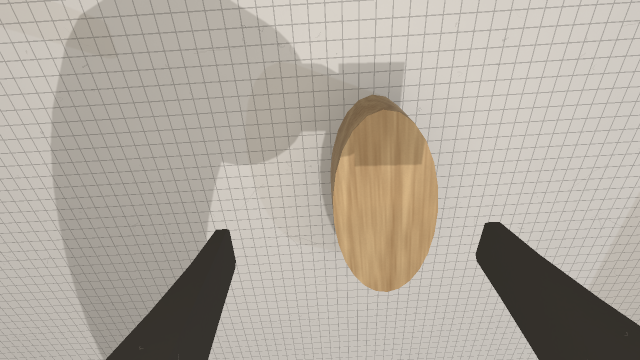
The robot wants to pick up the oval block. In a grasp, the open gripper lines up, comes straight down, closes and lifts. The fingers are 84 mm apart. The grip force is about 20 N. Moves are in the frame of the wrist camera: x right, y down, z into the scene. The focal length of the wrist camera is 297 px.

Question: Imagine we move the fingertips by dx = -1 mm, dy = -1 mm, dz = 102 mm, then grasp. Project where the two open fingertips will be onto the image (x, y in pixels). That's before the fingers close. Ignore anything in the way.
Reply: (274, 211) and (397, 208)

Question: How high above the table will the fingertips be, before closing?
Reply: 8 mm

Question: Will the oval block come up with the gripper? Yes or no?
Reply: No
